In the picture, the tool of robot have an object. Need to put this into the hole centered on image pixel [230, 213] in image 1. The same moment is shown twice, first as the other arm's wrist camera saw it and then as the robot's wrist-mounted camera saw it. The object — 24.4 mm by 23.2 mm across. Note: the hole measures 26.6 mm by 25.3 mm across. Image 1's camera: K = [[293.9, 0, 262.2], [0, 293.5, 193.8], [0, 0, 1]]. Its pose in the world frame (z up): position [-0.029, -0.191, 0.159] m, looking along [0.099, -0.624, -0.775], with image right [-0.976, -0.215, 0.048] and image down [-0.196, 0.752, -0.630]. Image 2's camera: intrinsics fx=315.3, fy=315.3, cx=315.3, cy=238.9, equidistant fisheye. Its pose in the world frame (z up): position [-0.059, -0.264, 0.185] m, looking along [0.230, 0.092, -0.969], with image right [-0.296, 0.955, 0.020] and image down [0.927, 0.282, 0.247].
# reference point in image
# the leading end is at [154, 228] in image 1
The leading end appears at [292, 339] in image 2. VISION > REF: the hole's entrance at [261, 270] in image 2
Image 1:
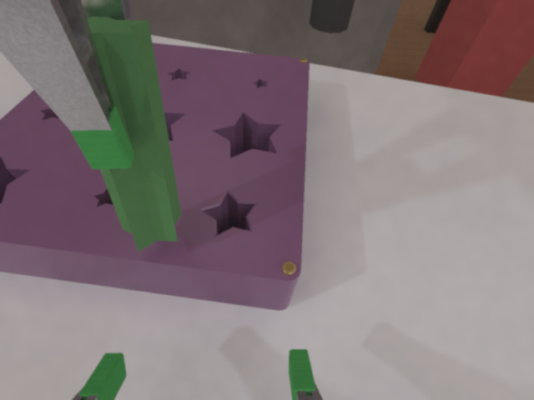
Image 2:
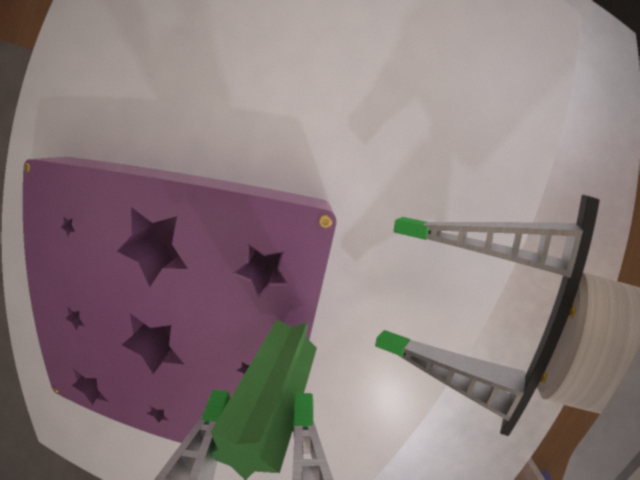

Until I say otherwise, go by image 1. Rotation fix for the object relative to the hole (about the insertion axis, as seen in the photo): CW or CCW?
CW
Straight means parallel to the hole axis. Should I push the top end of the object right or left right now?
Left
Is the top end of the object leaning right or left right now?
Right
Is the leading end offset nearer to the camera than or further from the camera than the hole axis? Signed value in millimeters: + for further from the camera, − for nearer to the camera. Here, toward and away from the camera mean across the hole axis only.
-7
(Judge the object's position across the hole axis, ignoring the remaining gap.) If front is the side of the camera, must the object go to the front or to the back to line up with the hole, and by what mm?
To the back, 7 mm.
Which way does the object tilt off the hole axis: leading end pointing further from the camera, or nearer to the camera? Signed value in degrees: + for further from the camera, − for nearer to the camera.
-9
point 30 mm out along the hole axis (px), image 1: [227, 171]
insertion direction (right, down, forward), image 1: [-0.05, 0.63, 0.78]
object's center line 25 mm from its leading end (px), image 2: [280, 367]
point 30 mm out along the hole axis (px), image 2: [251, 296]
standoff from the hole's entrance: 12 mm
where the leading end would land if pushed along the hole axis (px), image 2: [293, 326]
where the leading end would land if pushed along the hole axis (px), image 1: [160, 242]
